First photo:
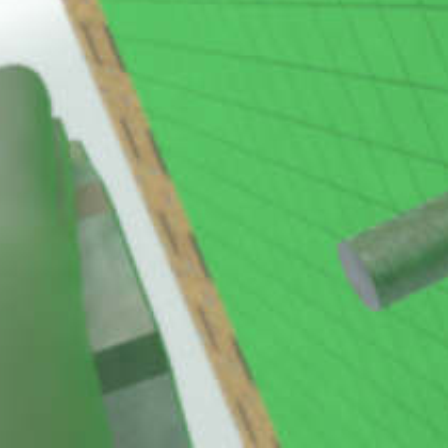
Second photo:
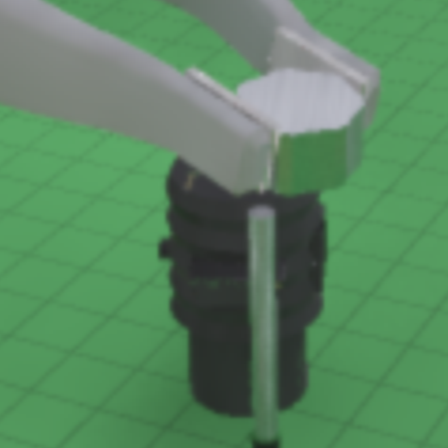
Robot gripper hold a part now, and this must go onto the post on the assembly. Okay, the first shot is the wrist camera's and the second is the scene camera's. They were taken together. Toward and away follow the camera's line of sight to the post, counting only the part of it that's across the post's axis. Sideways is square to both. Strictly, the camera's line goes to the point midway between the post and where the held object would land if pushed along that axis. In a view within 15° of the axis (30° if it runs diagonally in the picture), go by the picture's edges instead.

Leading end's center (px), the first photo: (133, 296)
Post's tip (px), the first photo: (358, 276)
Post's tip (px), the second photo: (261, 212)
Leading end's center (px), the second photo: (297, 161)
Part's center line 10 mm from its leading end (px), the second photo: (298, 115)
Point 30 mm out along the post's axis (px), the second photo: (258, 70)
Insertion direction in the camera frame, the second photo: [0.01, 0.94, 0.35]
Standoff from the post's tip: 13.8 mm
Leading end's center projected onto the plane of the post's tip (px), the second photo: (298, 226)
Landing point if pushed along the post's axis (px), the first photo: (295, 221)
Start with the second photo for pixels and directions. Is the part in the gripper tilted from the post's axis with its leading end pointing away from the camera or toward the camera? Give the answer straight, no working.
Away
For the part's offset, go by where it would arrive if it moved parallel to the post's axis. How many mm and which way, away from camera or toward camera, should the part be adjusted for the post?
6.0 mm away from the camera.
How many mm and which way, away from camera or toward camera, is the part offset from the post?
6.0 mm toward the camera.
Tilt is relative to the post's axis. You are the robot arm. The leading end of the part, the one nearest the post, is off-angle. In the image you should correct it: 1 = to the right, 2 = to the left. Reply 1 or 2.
1
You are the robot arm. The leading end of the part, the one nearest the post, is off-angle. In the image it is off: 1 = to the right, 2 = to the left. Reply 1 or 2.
2
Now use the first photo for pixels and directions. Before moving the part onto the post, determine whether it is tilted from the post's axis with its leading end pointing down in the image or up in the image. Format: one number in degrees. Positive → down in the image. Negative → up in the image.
5
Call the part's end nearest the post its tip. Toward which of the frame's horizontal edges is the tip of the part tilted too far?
Toward the bottom edge
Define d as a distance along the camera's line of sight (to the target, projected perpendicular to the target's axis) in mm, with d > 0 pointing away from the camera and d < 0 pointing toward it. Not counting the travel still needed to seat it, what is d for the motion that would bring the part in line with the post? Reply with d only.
-7.7
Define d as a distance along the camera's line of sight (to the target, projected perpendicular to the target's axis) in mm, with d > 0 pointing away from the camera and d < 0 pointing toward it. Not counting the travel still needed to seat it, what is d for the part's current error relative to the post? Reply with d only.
7.7
